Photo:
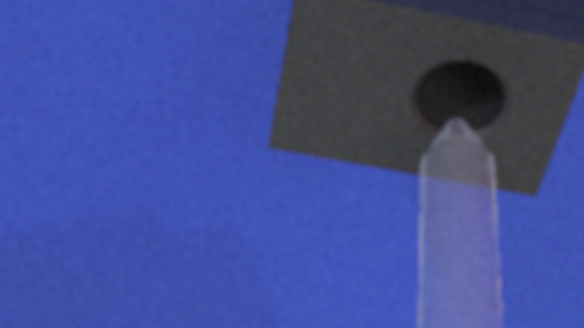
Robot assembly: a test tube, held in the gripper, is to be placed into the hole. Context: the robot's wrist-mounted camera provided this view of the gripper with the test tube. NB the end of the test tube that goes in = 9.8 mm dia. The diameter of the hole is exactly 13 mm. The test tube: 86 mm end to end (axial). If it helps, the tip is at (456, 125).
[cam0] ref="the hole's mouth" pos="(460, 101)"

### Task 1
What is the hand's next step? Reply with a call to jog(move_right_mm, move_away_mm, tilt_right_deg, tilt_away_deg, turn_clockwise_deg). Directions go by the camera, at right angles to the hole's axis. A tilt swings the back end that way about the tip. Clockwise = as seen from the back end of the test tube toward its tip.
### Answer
jog(0.6, -1.0, 0, 0, 0)
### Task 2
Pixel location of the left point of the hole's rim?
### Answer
(415, 102)
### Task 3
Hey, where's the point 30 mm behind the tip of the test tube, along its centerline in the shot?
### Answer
(459, 276)
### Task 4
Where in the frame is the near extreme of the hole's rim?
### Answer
(459, 64)
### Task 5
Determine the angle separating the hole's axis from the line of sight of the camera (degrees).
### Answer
36.7°
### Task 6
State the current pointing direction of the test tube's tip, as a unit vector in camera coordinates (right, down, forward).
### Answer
[-0.03, -0.67, 0.74]
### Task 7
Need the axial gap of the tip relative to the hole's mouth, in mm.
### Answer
4.2 mm
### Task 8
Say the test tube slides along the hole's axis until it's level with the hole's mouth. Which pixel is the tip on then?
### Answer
(456, 107)
